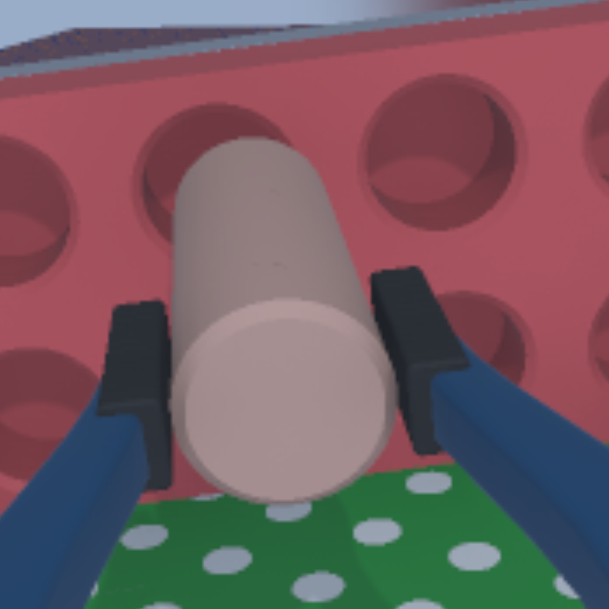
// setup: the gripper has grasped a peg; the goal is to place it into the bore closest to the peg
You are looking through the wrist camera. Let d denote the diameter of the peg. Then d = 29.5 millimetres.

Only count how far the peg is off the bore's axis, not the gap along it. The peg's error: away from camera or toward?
Away from the camera.
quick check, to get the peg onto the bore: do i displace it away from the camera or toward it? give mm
toward the camera, 1.9 mm
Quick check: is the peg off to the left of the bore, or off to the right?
It's off to the right.
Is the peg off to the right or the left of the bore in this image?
The right
